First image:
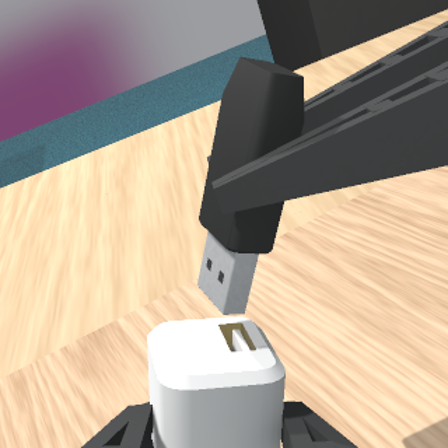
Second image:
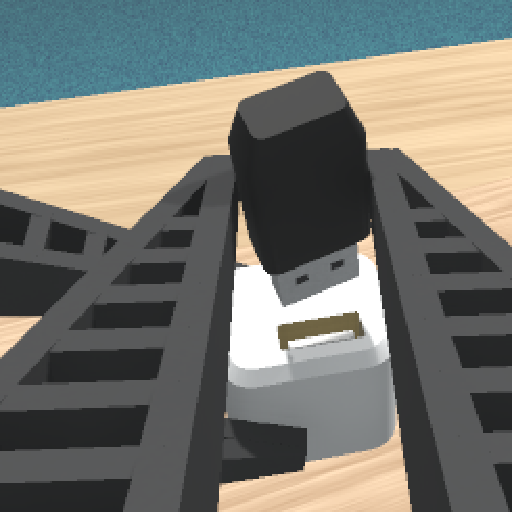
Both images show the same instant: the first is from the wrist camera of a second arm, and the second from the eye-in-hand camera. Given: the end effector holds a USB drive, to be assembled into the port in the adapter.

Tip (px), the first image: (220, 300)
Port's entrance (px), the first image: (236, 336)
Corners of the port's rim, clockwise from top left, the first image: (217, 324), (241, 322), (257, 350), (231, 352)
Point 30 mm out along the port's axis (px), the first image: (241, 173)
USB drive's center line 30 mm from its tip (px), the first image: (257, 130)
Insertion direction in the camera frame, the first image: [-0.02, 0.86, 0.51]
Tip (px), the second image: (316, 280)
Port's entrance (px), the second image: (320, 330)
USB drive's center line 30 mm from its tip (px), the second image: (298, 154)
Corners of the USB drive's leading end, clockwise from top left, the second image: (271, 283), (347, 252), (360, 276), (283, 308)
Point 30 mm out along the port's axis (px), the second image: (310, 182)
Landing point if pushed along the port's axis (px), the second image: (318, 313)
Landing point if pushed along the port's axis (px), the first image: (219, 337)

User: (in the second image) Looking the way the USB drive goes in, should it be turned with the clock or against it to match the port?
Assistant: With it

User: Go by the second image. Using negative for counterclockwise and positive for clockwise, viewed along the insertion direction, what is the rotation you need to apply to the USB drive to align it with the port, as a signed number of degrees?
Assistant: +13°

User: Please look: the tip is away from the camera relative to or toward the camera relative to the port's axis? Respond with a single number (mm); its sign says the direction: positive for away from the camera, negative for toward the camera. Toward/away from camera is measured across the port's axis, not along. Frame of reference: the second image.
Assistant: 3.2

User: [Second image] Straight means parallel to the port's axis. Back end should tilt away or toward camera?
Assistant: away

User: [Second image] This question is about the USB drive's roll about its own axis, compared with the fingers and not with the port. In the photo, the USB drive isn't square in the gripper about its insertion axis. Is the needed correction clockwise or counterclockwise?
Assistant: Clockwise

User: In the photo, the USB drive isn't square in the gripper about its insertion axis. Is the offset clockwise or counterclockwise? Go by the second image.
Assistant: Counterclockwise

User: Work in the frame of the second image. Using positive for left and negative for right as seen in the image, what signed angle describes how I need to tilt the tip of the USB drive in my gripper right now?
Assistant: 2°

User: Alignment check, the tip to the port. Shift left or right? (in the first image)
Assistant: Right
